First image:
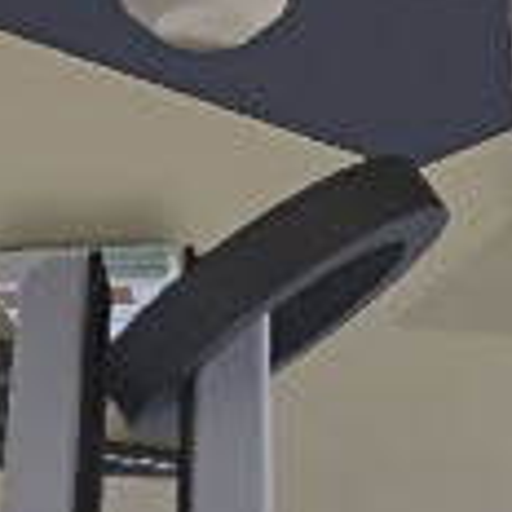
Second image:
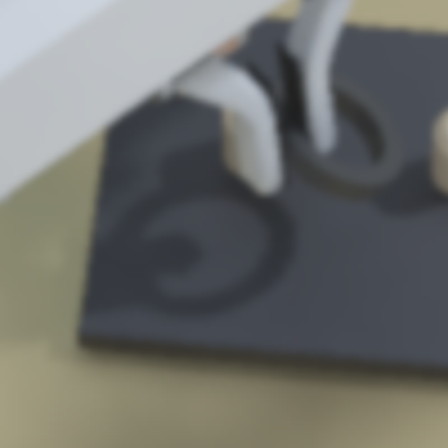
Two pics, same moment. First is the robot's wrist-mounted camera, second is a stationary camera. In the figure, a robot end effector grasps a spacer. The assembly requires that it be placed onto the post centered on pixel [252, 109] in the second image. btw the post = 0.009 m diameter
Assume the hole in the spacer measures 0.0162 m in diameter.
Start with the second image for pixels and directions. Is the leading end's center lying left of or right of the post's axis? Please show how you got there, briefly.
Leading end at (324, 142), post at (252, 109)
Gap along the axis ≈ 8.5 mm
Pushed straight on, it lands at (323, 170)
Its miss has a component of 72.6 px right
Scale that way ≈ 6.58 px/mm
Offset = 72.6 / 6.58 = 11.0 mm
Answer: Right
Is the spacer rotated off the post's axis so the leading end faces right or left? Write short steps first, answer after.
Leading end at (324, 142)
10 mm back along its center line: (359, 99)
If it were straight, that would be at (326, 109)
The difference has a component of 33.1 px right
At about 6.79 px/mm, that's 33.1 / 6.79 = 4.9 mm
Its tail end leans asin(4.9 / 10) = 29° that way, so its leading end points left
Answer: Left
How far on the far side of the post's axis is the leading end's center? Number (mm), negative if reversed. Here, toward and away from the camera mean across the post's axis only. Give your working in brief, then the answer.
The second image: leading end at (324, 142), post at (252, 109)
The first image: leading end at (255, 269), post at (204, 28)
Let g be the gap along the axis, d the offset away from the second image's camera, and s the offset to the right in the second image
s ≈ 11.0 mm
In the second image it looks -4.8 mm out along the axis: 0.49 g + 0.87 d - 0.02 s = -4.8
In the first image it looks 14.2 mm out along the axis: 0.89 g - 0.37 d + 0.27 s = 14.2
Solving: g = 8.5 mm, d = -10.0 mm
Answer: -10.0
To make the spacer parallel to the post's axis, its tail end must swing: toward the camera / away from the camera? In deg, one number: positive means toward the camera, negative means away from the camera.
19
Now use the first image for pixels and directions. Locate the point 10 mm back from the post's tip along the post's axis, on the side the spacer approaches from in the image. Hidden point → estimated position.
(204, 201)
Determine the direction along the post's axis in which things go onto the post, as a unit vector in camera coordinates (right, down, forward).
[-0.04, -0.92, 0.39]
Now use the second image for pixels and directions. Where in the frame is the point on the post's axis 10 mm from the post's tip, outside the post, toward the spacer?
(253, 76)
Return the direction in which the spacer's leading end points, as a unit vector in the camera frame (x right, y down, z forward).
[-0.51, 0.68, 0.53]
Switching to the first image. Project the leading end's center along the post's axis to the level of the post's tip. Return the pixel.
(254, 138)
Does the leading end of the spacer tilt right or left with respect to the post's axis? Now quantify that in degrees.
Left, 34 deg
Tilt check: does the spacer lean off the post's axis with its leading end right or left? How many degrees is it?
Left, 34 deg
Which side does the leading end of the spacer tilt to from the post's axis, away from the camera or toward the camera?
Toward
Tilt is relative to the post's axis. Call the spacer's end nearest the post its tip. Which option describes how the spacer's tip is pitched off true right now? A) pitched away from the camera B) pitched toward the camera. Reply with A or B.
B
